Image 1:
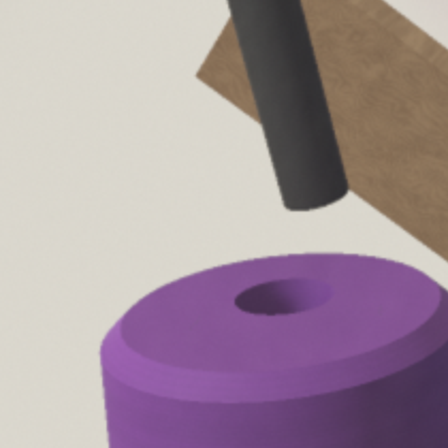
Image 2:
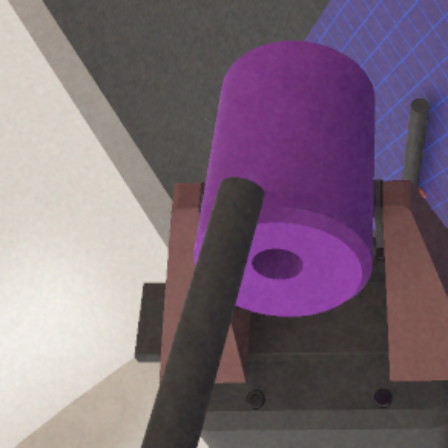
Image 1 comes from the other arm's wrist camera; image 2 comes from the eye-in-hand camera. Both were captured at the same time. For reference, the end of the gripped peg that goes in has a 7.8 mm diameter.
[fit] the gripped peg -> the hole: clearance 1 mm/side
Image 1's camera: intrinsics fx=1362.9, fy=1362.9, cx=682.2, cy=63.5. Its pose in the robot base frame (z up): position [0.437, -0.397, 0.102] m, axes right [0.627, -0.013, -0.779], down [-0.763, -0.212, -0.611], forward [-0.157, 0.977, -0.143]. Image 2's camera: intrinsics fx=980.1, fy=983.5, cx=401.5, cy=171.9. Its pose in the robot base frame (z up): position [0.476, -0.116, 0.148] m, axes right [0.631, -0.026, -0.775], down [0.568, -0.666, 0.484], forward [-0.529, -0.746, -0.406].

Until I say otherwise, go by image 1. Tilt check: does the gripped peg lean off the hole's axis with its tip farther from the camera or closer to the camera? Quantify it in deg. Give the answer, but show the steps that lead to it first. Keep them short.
If it were straight, the gripped peg would be seen about 73° from end-on
It's seen about 69° from end-on
Its back end leans 73 - 69 = 4° closer to the camera, so its tip points farther from the camera
So: 4° farther
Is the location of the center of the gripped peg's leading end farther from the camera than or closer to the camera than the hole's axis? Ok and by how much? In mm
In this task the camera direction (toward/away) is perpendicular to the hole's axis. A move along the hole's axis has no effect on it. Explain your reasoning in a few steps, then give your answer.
Image 1: tip at (316, 196), hole at (285, 296)
Image 2: tip at (242, 190), hole at (277, 264)
Let g be the gap along the axis, d the offset away from image 1's camera, and s the offset to the right in image 1
s ≈ 4.0 mm
In image 1 it looks 11.3 mm out along the axis: 0.93 g + 0.36 d - 0.01 s = 11.3
In image 2 it looks -12.0 mm out along the axis: 0.81 g - 0.53 d - 0.26 s = -12.0
Solving: g = 2.6 mm, d = 24.7 mm
So: 24.7 mm farther
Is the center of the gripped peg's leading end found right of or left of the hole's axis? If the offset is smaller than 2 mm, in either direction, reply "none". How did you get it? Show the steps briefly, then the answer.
Tip at (316, 196), hole at (285, 296)
Gap along the axis ≈ 2.6 mm
Pushed straight in, it lands at (317, 217)
Its miss has a component of 37.4 px right
Scale that way ≈ 9.44 px/mm
Offset = 37.4 / 9.44 = 4.0 mm
So: right
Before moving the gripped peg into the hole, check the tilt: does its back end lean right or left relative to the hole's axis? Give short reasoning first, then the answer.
Tip at (316, 196)
20 mm back along its center line: (274, 38)
If it were straight, that would be at (306, 30)
The difference has a component of 32.9 px left
At about 9.07 px/mm, that's 32.9 / 9.07 = 3.6 mm
Its back end leans asin(3.6 / 20) = 10° that way, so its tip points right
So: left
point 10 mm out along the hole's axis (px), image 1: (278, 202)
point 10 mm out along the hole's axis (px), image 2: (273, 308)
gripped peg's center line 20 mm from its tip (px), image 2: (212, 294)
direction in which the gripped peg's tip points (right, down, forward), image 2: [0.14, -0.82, 0.56]
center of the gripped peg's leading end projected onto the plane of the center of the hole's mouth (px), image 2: (243, 178)
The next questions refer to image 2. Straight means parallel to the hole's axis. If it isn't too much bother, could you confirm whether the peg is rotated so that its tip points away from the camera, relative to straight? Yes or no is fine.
No
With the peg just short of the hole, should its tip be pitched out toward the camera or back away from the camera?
Back away from the camera
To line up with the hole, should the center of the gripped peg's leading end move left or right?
right
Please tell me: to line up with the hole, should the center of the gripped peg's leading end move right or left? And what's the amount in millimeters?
7.8 mm right
